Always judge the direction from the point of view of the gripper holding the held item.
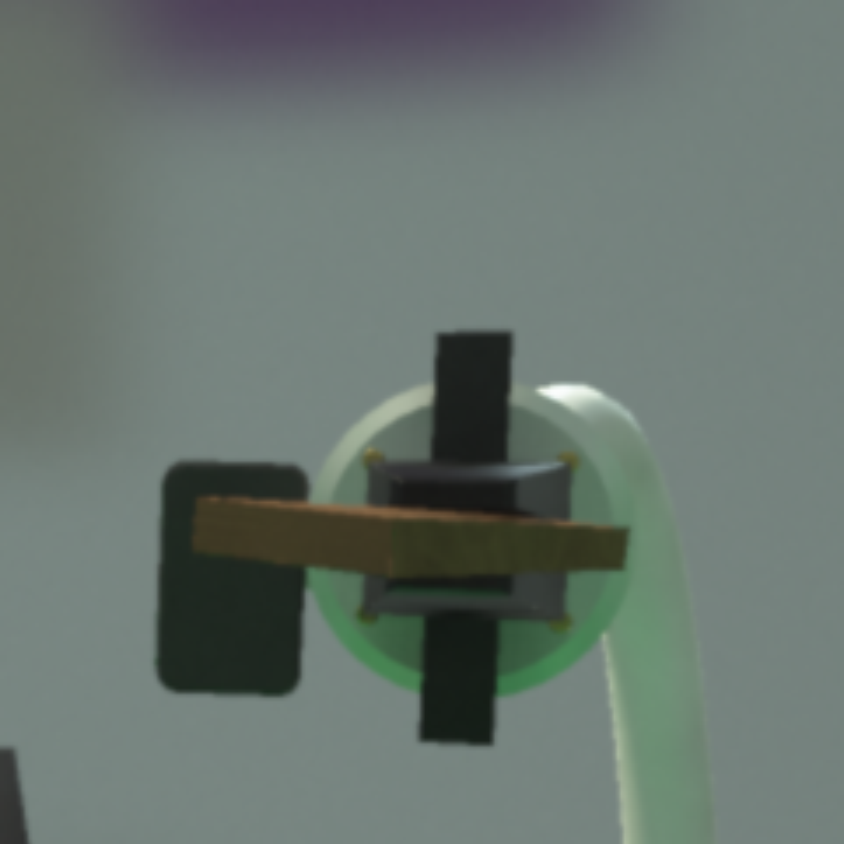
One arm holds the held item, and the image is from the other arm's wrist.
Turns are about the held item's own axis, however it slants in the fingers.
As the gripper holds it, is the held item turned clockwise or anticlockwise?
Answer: Anticlockwise
